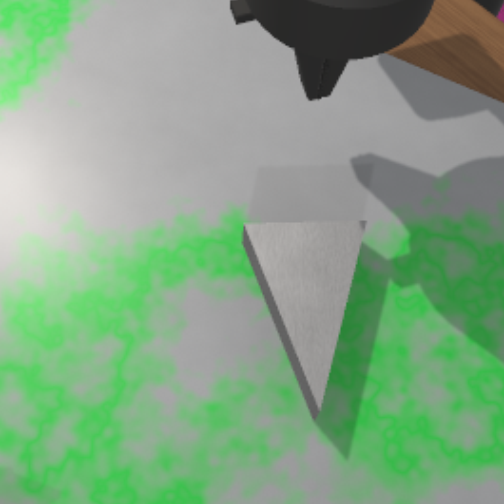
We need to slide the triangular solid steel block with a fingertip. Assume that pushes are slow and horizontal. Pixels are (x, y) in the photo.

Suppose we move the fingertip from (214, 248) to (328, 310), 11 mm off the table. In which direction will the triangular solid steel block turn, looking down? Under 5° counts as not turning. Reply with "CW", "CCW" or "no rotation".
no rotation
